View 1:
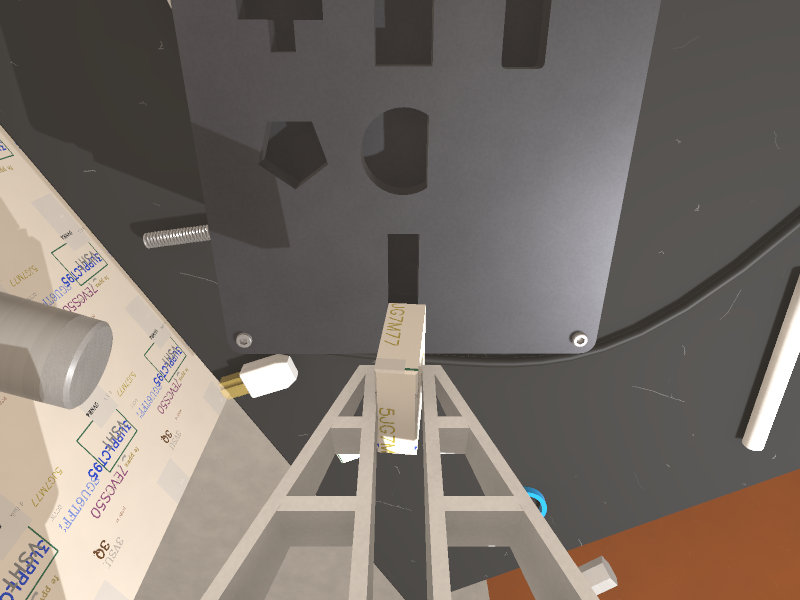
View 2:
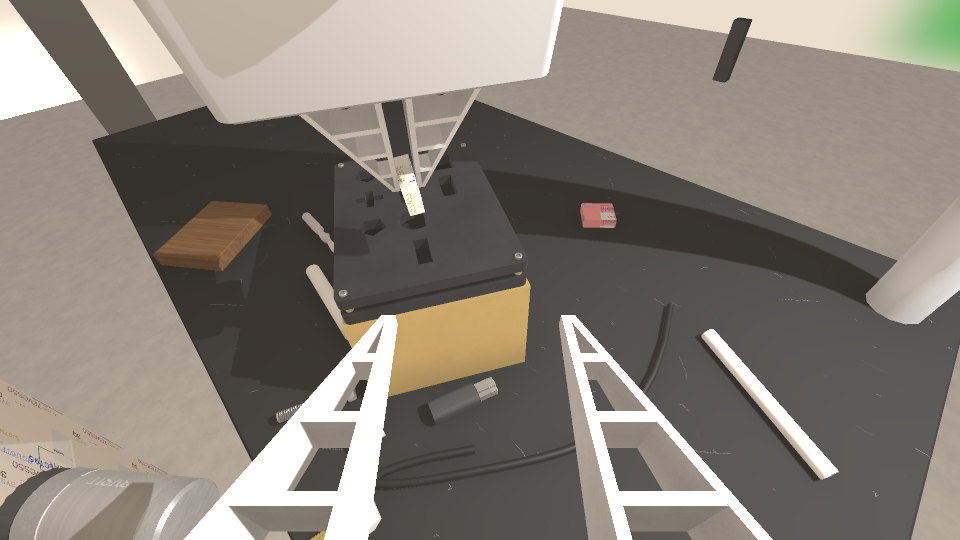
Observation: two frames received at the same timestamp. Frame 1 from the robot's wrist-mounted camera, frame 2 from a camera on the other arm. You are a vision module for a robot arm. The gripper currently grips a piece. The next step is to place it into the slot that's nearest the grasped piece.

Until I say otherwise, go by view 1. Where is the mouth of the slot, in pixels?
(403, 271)
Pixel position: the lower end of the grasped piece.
(407, 343)
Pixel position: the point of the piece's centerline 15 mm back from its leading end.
(400, 386)
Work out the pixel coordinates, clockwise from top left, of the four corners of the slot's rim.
(387, 234), (419, 234), (418, 306), (387, 306)
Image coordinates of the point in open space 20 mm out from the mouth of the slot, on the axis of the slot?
(403, 301)
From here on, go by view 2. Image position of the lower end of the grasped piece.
(414, 201)
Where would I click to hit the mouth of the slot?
(422, 250)
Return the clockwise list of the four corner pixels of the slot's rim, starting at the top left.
(413, 240), (427, 237), (433, 261), (418, 264)
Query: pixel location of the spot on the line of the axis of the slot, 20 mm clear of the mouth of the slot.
(418, 226)
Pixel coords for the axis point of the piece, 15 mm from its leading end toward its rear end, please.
(407, 180)
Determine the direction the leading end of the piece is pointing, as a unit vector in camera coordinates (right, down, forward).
[0.12, 0.61, 0.79]
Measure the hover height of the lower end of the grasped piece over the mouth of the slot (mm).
38.7 mm
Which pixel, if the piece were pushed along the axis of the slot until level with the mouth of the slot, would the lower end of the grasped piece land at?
(424, 252)
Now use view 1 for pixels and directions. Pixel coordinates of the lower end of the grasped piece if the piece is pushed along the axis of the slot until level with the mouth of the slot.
(405, 275)
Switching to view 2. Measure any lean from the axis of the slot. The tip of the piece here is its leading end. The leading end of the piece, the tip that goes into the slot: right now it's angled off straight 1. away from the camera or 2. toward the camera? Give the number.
1
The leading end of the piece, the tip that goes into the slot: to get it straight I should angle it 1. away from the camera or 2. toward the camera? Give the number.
2
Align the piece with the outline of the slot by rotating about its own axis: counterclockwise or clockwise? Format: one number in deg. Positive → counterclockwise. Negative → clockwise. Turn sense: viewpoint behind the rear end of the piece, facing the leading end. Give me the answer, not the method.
0
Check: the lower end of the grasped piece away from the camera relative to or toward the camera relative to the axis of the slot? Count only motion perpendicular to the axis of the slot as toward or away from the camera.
toward
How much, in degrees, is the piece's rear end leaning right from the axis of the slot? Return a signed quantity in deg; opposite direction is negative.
-6
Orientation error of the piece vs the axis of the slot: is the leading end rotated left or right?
right
